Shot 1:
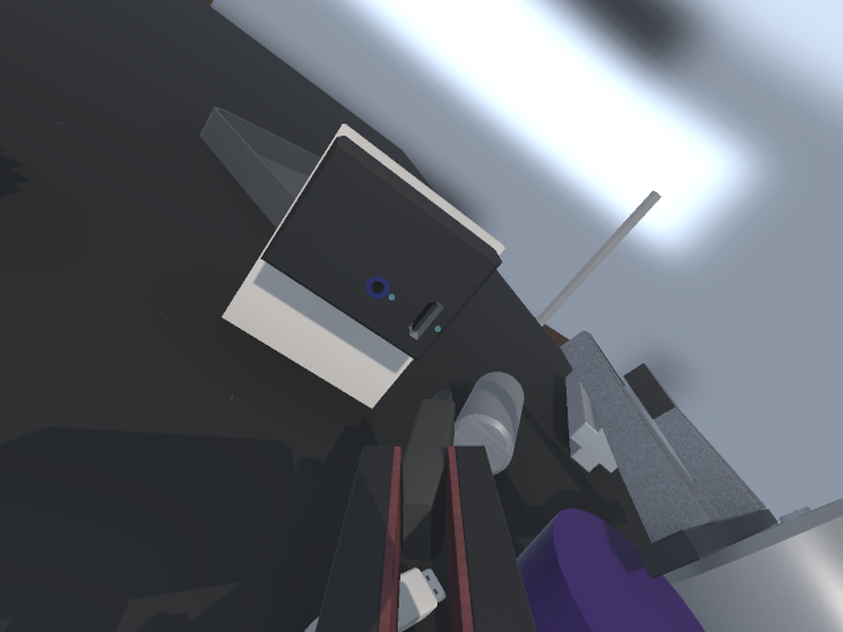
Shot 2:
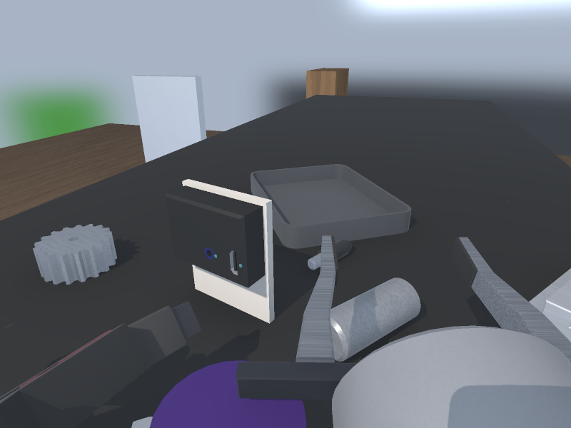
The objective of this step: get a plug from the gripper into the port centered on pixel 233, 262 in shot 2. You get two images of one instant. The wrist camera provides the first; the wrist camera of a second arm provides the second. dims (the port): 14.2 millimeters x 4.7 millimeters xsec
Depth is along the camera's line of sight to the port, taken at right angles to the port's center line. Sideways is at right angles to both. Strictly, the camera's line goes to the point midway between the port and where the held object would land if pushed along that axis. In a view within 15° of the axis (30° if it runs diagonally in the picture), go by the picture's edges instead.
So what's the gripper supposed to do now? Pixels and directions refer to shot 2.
Swing the plug's back end 7° toward the bottom of the picture and 7° nearer to the camera, pivoting on its leading end. Roll it 37° clockwise, as seen from its back end. Shift the plug 0.010 m toward the top of the picture and 0.003 m further from the camera. Then guide it straight in.
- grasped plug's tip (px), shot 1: (441, 415)
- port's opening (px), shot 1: (424, 319)
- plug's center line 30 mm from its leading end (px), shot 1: (425, 493)
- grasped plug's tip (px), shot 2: (193, 315)
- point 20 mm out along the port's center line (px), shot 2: (206, 280)
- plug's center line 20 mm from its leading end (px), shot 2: (151, 338)
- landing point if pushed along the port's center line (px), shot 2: (247, 276)
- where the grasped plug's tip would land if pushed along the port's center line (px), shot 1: (436, 347)
